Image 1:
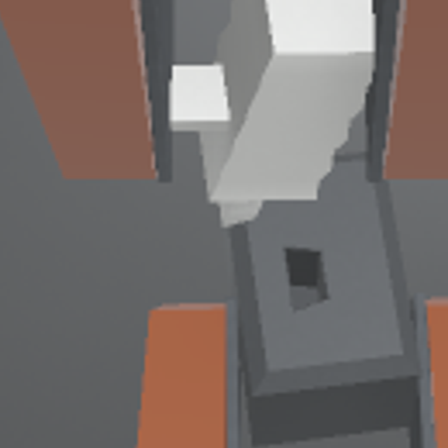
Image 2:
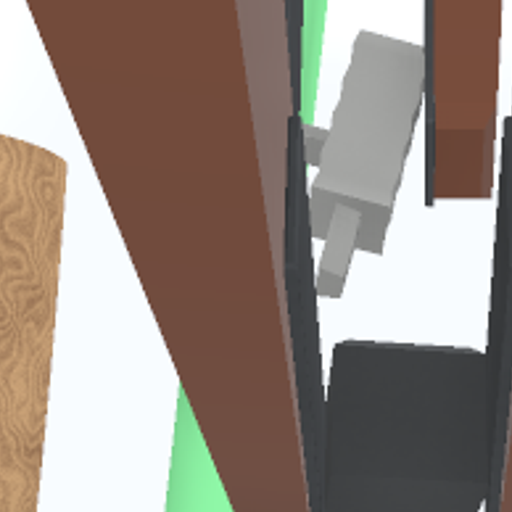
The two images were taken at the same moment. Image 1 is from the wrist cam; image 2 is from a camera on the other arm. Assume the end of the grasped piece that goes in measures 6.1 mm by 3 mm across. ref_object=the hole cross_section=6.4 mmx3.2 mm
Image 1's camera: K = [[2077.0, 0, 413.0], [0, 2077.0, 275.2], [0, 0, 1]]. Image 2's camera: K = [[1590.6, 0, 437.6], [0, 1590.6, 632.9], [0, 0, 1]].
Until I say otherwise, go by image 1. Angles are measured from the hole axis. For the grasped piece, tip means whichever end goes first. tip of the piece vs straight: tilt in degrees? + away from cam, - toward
-2°
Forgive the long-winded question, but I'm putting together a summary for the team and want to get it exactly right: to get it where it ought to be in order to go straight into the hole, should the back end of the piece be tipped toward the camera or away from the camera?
Toward
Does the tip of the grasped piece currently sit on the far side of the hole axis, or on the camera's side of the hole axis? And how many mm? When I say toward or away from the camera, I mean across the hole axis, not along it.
Far side, 1.6 mm
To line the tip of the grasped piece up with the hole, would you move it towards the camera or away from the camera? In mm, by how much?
Towards, 1.6 mm
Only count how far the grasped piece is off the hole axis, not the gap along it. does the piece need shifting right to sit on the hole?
yes
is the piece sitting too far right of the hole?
no
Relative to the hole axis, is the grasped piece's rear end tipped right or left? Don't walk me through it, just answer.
Right
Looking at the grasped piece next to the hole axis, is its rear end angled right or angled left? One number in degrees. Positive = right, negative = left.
12
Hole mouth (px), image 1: (306, 276)
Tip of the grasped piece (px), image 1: (234, 196)
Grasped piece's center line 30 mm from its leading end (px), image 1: (316, 12)
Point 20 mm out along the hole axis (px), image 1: (311, 181)
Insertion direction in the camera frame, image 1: [-0.07, 0.40, 0.91]
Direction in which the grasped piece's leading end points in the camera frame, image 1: [-0.28, 0.42, 0.86]
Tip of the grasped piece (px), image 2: (329, 285)
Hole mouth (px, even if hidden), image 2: (386, 383)
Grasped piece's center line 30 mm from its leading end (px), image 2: (388, 74)
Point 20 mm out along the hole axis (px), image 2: (388, 224)
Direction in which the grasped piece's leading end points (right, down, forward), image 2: [-0.21, 0.91, -0.36]
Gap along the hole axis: 13.3 mm
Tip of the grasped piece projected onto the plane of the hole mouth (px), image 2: (326, 391)
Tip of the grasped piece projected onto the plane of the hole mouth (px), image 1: (235, 259)
